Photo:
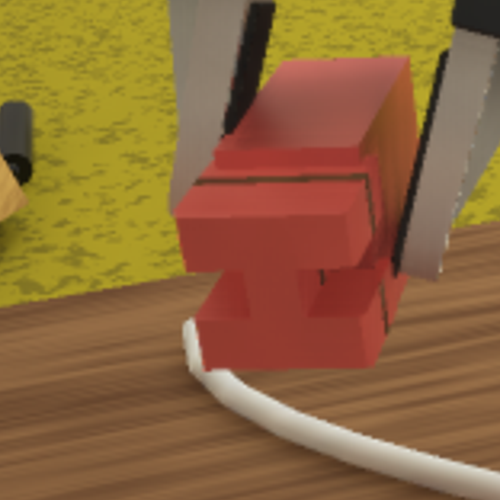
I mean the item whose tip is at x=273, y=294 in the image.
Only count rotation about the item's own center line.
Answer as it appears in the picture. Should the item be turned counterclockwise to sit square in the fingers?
No
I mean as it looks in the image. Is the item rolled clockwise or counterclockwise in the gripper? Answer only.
Counterclockwise
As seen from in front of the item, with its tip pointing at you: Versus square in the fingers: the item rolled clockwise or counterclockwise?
Counterclockwise
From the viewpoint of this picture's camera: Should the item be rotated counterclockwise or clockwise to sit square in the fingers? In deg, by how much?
Clockwise, 18 deg
